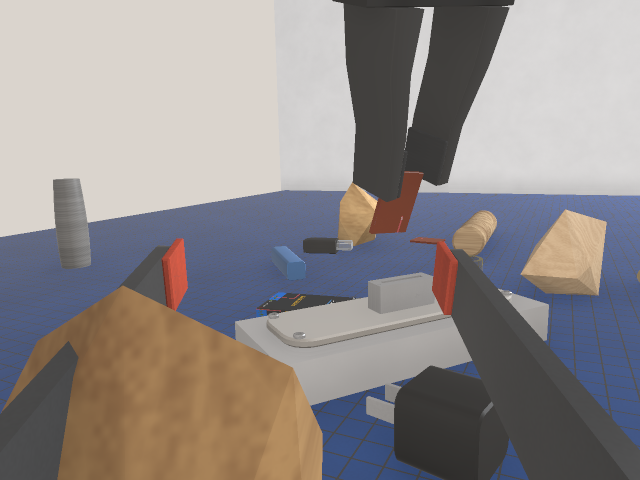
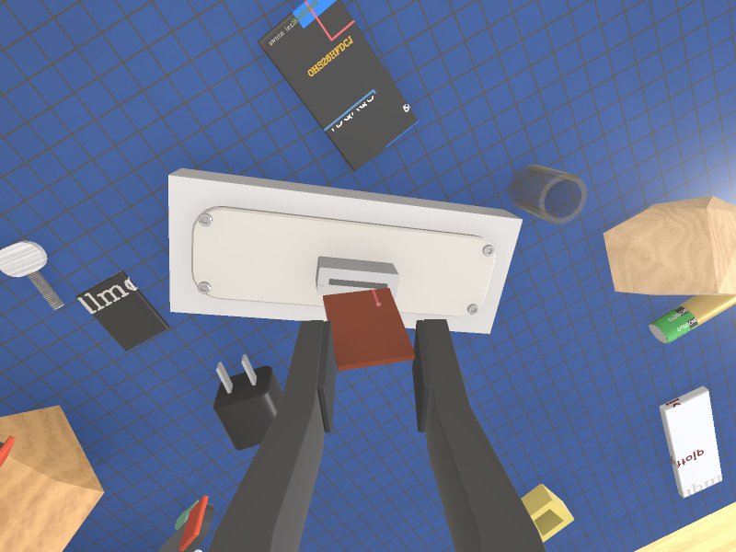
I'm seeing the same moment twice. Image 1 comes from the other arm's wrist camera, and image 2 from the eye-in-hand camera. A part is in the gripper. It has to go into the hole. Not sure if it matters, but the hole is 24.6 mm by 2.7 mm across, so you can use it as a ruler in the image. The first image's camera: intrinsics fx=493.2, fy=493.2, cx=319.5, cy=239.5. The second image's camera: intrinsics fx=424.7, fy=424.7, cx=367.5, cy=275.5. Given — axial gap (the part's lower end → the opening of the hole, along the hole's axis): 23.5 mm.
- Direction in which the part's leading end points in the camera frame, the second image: [-0.22, -0.63, 0.75]
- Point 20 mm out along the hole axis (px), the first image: (402, 240)
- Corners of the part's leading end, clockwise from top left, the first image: (368, 232), (402, 230), (405, 232), (371, 234)
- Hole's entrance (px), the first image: (401, 279)
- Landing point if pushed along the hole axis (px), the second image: (349, 269)

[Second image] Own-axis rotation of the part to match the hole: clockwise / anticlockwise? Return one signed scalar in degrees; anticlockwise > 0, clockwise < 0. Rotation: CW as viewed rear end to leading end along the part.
-10

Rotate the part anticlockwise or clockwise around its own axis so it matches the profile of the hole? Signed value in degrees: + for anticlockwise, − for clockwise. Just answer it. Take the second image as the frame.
-10
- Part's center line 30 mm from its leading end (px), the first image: (404, 175)

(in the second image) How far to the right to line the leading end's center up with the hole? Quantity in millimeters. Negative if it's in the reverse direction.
1.8

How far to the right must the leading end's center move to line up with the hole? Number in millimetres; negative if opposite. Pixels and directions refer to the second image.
1.8
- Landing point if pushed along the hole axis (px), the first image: (387, 277)

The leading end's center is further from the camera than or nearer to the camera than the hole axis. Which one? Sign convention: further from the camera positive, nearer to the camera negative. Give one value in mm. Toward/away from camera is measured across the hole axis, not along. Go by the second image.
-7.4

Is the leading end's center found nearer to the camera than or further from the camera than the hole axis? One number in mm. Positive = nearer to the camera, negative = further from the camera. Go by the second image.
7.4

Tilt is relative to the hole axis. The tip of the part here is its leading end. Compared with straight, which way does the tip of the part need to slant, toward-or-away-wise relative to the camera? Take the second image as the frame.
Away from the camera
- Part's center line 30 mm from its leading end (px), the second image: (375, 358)
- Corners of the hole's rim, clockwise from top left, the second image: (329, 278), (387, 283), (386, 289), (328, 284)
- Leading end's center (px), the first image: (387, 232)
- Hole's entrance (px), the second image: (358, 284)
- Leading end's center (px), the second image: (356, 293)

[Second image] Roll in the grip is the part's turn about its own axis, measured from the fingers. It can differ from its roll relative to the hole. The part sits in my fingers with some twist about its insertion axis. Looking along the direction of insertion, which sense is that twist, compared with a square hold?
Clockwise

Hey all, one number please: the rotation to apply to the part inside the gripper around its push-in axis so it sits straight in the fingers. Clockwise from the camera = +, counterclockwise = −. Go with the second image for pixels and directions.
-3°
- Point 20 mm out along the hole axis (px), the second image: (365, 305)
